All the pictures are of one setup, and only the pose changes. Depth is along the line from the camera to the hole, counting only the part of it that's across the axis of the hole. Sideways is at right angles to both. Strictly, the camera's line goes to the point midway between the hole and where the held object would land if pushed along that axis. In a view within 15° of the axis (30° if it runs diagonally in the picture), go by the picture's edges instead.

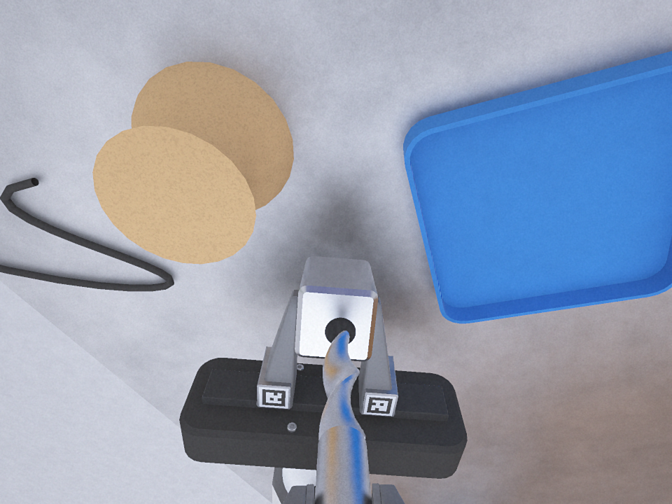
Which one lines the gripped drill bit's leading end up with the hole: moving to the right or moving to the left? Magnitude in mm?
0 mm
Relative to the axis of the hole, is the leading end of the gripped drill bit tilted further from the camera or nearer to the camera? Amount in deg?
0°

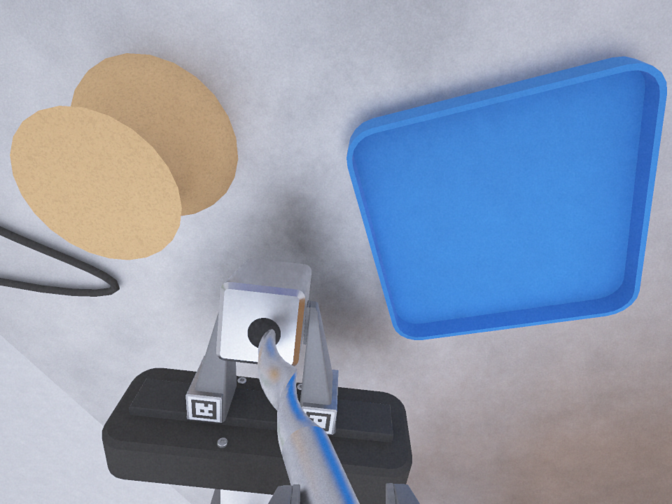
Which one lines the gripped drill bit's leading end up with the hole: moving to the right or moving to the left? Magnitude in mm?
left, 2 mm

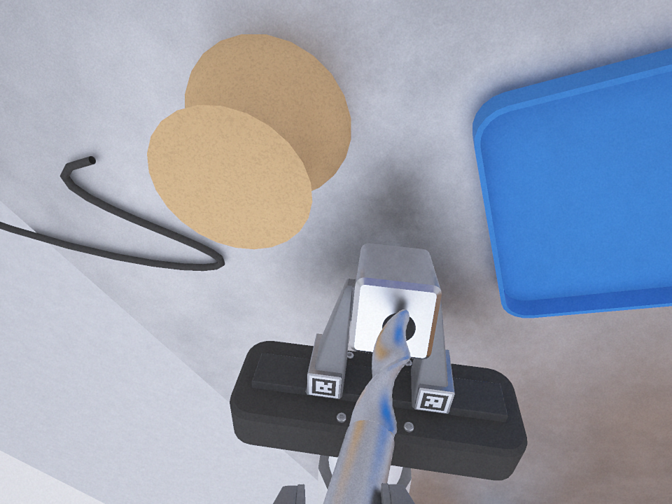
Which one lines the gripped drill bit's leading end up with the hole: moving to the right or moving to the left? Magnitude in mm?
left, 1 mm
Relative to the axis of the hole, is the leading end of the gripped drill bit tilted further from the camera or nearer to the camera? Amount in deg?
nearer, 4°

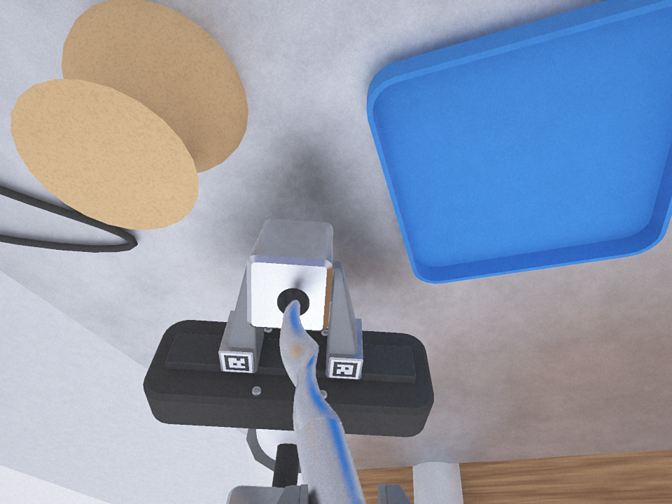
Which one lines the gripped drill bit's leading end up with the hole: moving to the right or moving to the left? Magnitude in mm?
0 mm
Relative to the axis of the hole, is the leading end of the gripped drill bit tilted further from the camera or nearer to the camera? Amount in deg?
nearer, 1°
